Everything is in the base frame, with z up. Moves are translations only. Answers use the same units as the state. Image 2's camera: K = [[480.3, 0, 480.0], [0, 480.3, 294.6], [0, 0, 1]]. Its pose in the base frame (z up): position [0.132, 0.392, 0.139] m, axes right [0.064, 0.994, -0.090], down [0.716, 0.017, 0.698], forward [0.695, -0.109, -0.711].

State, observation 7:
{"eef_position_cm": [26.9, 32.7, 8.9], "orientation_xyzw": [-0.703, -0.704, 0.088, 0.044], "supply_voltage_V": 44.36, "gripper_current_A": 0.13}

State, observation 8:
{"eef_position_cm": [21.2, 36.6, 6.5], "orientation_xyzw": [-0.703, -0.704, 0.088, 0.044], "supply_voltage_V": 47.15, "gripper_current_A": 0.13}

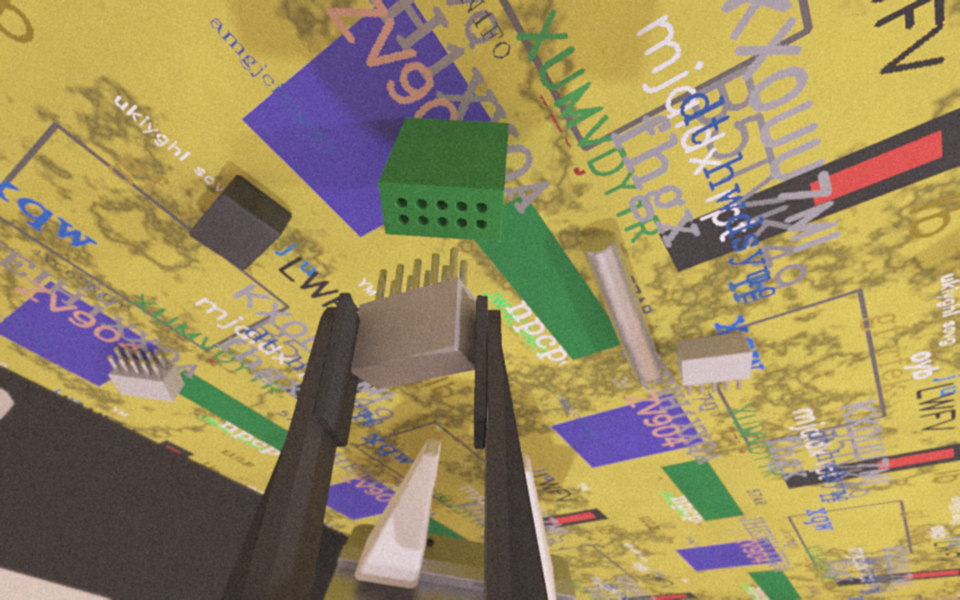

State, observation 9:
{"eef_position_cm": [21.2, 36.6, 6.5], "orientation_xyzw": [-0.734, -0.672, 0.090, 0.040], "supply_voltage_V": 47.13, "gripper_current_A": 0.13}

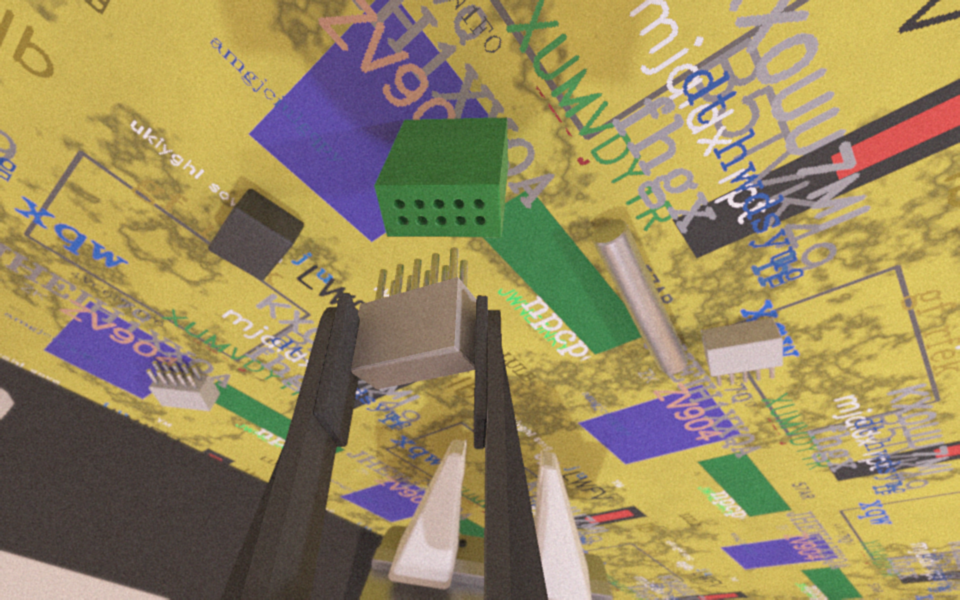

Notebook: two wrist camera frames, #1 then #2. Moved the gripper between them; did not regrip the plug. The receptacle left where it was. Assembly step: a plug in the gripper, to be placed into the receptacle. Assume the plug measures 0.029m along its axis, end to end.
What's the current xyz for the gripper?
[21.2, 36.6, 6.5]
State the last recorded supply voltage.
47.13 V
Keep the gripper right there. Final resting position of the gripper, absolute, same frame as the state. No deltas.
[21.2, 36.6, 6.5]
